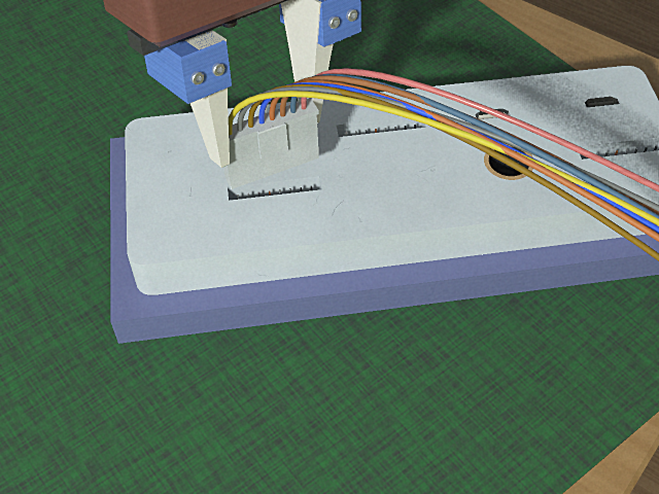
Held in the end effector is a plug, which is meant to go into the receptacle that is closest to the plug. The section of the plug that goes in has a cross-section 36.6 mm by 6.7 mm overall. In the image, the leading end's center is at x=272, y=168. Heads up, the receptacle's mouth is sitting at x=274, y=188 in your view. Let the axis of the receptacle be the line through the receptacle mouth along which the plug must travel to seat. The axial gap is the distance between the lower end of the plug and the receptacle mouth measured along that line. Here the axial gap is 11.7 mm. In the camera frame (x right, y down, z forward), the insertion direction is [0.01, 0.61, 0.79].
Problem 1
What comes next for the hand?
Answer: Turn the plug 17° clockwise, as seen from its back end. Then push it straight in.

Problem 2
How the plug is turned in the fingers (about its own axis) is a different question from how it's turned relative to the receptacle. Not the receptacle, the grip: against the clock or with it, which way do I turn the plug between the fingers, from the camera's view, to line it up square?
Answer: against
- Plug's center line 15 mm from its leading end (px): x=269, y=141
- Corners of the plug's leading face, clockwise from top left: x=225, y=178, x=312, y=147, x=319, y=158, x=231, y=189
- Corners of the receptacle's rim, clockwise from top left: x=227, y=187, x=319, y=176, x=321, y=189, x=228, y=200
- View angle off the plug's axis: 43°
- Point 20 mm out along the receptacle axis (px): x=271, y=153
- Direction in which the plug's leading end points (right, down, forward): [0.03, 0.61, 0.79]
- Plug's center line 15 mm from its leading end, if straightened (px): x=270, y=141
